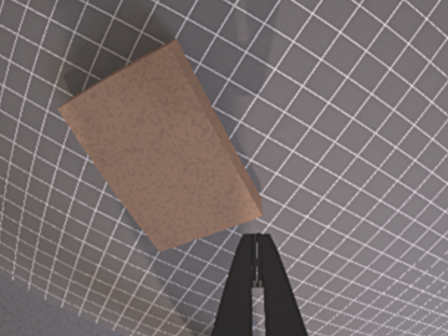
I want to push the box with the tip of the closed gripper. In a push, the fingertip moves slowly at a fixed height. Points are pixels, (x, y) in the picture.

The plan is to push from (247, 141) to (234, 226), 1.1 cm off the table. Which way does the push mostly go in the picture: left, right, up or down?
down

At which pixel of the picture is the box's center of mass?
(164, 156)

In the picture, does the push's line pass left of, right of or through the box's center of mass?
Right of it

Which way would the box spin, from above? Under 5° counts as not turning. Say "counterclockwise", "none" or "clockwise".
clockwise
